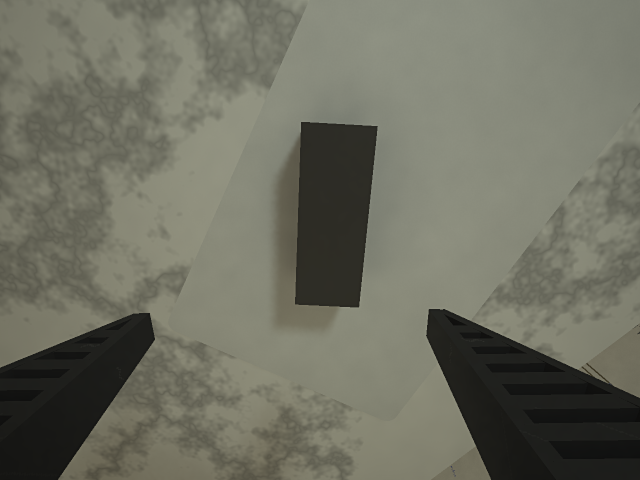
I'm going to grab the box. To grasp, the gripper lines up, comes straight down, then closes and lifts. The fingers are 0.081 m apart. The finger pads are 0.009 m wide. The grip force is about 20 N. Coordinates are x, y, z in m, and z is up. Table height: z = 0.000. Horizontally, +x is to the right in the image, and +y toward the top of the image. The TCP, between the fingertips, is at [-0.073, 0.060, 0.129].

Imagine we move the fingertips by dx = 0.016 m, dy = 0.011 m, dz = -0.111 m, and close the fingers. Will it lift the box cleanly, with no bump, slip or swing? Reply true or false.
true

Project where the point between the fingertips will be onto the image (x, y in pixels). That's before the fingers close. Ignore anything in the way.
[332, 207]

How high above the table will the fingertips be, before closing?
0.019 m
